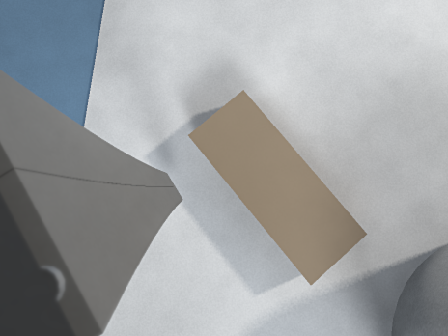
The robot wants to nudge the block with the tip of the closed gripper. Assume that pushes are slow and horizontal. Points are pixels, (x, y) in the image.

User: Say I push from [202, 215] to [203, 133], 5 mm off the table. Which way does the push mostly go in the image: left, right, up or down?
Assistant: up

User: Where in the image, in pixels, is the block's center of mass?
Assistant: [275, 183]

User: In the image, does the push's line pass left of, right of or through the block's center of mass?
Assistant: Left of it

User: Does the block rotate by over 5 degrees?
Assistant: Yes.
